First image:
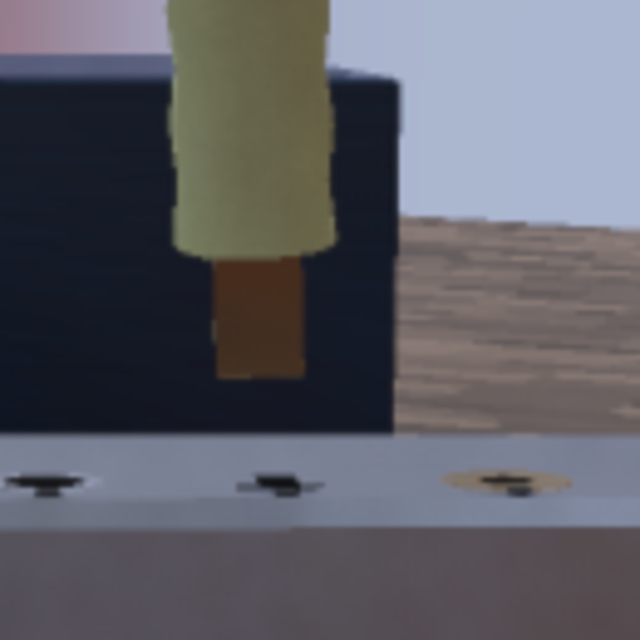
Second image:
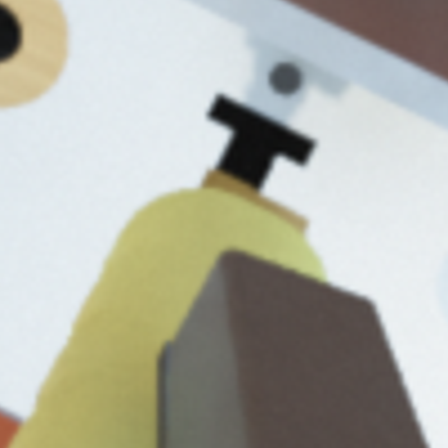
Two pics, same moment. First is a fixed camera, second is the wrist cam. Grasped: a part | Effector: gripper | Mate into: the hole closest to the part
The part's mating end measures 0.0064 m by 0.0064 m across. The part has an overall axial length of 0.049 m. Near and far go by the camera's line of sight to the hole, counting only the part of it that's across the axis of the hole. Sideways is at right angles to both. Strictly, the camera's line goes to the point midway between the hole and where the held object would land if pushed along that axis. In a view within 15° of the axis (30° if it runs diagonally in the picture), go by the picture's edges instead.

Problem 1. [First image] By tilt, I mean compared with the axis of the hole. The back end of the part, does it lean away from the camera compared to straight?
No

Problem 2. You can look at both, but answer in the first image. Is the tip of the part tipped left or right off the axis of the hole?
right

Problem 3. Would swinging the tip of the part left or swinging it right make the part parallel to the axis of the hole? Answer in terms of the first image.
left

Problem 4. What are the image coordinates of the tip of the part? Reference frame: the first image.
(258, 365)

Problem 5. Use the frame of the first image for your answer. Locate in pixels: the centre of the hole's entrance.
(277, 481)

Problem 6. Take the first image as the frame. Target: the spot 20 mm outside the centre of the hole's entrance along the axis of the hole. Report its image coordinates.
(282, 215)

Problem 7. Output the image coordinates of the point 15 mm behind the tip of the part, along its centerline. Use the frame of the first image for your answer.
(252, 170)

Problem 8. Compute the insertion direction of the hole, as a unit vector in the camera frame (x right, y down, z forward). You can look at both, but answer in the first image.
[-0.02, 1.00, 0.07]

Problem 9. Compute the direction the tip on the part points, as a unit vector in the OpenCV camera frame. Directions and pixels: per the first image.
[0.01, 0.97, 0.24]

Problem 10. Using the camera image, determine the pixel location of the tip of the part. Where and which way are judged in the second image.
(234, 237)

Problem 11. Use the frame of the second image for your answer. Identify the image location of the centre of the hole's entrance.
(246, 161)

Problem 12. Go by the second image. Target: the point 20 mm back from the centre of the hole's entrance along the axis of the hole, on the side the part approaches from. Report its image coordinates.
(155, 317)

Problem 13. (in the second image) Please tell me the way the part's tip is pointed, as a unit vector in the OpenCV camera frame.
[0.16, -0.24, 0.96]

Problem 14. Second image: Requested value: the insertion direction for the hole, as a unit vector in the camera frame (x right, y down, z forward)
[0.28, -0.35, 0.89]

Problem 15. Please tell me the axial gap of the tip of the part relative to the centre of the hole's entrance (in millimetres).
8.8

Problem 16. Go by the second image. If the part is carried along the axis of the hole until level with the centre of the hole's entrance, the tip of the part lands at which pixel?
(270, 173)

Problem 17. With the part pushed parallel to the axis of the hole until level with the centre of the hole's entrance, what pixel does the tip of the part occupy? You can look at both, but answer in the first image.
(256, 481)
